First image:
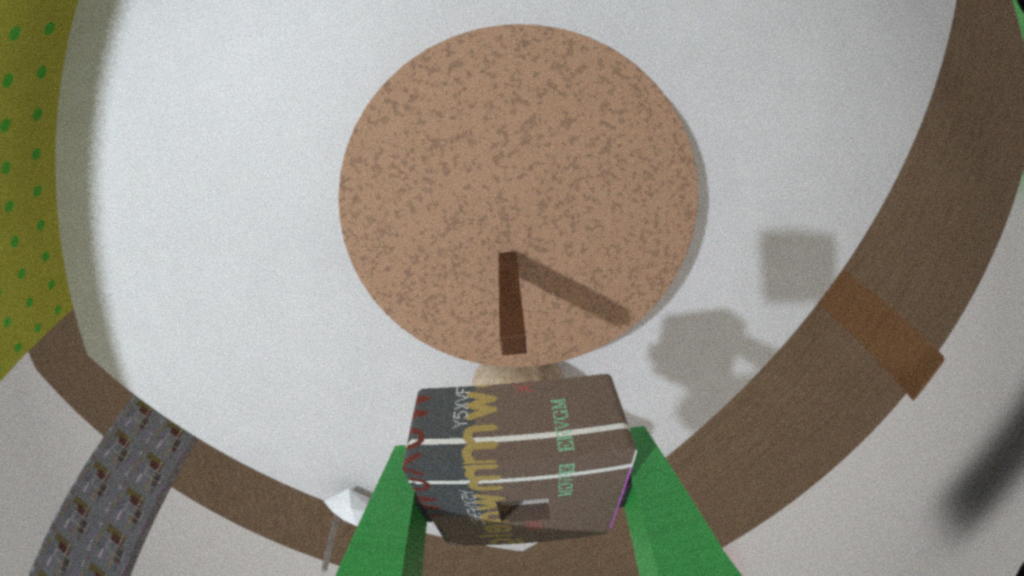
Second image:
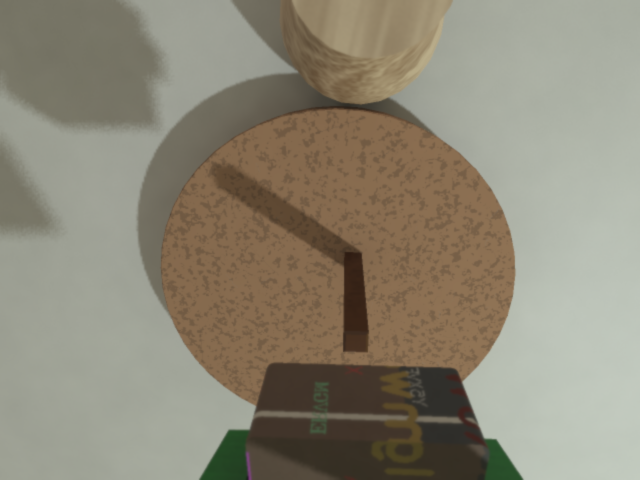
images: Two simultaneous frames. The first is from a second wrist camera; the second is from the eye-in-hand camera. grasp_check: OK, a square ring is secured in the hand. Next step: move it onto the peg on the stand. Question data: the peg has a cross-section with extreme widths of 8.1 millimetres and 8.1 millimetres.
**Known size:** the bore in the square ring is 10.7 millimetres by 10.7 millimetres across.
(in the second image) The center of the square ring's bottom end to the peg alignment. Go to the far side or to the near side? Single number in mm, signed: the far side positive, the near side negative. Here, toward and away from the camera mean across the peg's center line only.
1

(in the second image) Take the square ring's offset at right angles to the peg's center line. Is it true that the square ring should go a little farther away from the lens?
Yes

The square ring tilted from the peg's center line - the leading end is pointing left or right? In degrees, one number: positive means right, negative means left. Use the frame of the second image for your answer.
0

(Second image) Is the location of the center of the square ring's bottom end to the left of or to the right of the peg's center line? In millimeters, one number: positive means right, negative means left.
0
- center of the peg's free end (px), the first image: [513, 346]
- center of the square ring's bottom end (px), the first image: [519, 440]
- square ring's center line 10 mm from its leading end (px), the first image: [522, 475]
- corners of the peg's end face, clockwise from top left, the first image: [502, 339], [523, 337], [524, 353], [504, 355]
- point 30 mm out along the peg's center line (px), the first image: [518, 421]
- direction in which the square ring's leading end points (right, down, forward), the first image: [-0.03, -0.49, 0.87]
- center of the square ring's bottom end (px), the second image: [359, 436]
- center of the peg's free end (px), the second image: [355, 343]
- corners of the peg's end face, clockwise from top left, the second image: [345, 334], [366, 335], [365, 352], [345, 351]
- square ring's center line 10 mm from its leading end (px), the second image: [360, 477]
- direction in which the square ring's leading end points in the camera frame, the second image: [0.04, -0.35, 0.94]
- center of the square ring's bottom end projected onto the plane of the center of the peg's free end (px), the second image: [355, 341]
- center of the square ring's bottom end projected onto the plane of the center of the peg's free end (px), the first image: [513, 348]

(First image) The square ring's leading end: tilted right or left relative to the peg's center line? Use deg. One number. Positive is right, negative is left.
0
